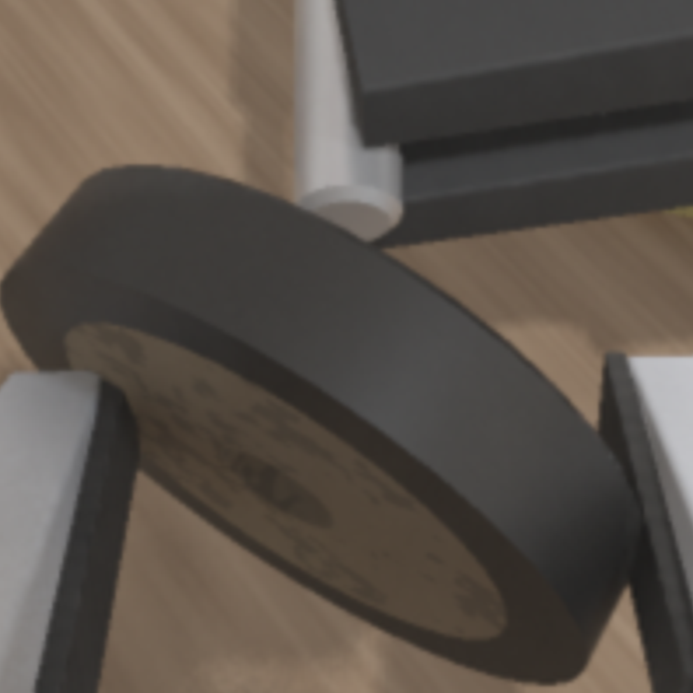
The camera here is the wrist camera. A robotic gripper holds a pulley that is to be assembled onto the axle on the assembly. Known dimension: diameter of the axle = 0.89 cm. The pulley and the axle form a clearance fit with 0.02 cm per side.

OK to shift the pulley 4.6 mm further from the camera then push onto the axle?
No. Tilt the pulley's rear end 32.6° to the right, pivoting on its leading end. Then make that move, and guide it straight on.
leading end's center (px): x=347, y=382
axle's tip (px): x=347, y=223
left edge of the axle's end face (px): x=304, y=223
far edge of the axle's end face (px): x=347, y=243
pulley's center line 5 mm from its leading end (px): x=310, y=438
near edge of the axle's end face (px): x=347, y=201
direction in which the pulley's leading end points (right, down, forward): [0.51, -0.73, 0.45]
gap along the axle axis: 15.8 mm
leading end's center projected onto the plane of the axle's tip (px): x=345, y=194
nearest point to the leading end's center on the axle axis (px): x=350, y=406
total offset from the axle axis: 4.6 mm
